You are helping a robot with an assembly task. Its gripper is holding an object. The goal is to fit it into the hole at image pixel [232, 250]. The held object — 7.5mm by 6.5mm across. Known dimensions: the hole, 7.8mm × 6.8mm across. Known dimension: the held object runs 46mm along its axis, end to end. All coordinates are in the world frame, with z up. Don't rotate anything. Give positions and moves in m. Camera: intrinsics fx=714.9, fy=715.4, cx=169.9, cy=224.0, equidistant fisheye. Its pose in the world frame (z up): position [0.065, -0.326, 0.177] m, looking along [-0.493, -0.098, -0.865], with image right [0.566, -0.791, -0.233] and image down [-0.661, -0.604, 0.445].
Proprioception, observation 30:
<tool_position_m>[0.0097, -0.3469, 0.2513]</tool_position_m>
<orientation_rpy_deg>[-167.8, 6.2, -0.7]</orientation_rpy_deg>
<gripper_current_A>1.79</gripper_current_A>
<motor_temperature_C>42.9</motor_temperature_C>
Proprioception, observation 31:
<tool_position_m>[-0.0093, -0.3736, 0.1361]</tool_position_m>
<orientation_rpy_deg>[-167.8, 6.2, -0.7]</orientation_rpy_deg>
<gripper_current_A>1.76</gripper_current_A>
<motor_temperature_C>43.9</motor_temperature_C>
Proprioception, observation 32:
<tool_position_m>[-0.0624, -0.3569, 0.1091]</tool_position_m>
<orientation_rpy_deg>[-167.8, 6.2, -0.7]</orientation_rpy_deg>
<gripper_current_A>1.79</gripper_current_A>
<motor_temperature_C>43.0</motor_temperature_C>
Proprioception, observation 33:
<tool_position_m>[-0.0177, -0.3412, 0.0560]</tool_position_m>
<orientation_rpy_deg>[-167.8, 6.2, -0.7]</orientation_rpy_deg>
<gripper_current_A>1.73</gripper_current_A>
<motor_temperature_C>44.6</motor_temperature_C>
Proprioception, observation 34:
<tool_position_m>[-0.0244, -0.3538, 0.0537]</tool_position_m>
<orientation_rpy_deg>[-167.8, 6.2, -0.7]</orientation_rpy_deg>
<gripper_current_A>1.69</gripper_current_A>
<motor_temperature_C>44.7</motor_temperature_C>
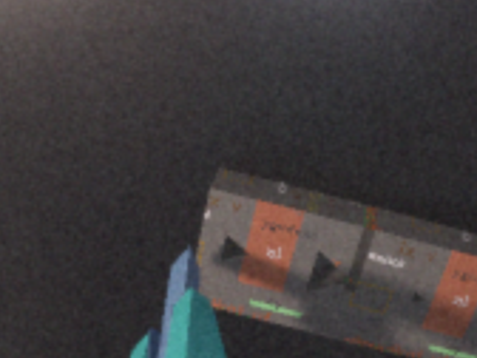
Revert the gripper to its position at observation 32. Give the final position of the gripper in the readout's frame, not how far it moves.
[-0.0624, -0.3569, 0.1091]
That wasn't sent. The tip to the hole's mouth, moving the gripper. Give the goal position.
[-0.0195, -0.3627, 0.0437]
